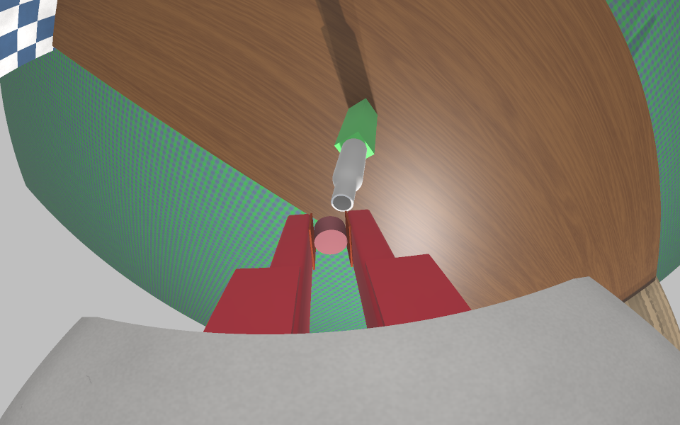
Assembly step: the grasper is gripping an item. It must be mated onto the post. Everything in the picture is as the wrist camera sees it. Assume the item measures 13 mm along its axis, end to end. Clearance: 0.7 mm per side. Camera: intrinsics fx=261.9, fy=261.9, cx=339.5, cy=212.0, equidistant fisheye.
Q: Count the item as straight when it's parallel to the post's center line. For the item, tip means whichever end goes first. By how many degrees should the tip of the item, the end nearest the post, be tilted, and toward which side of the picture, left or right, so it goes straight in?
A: 12° to the right
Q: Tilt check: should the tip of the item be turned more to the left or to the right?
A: right
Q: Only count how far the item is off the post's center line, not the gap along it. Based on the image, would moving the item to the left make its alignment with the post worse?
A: Yes
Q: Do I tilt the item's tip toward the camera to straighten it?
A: Yes.
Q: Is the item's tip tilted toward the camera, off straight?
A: No.
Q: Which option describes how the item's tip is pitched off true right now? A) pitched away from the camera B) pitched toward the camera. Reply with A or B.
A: A
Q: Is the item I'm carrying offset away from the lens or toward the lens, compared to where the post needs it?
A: It's offset away from the lens.
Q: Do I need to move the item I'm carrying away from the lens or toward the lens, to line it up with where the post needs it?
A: I need to move it toward the lens.
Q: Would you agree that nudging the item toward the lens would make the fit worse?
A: No
